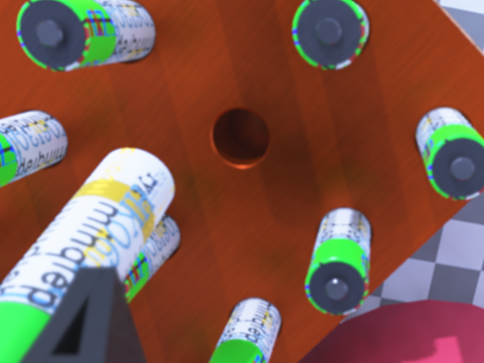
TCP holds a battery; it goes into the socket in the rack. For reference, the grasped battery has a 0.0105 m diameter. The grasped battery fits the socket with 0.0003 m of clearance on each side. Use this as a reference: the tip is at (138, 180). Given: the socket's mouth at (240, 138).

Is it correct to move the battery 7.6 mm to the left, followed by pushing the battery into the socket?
Not yet. That move goes the wrong way. Tilt the battery's rear end 4° to the right and 17° toward the top of the picture, pivoting on its tip. Shift the battery 7.6 mm to the right. Then push it straight in.
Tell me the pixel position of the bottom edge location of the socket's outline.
(242, 166)
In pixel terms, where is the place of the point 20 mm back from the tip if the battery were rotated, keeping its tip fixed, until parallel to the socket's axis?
(80, 219)
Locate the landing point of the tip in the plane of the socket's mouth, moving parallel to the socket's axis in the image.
(201, 136)
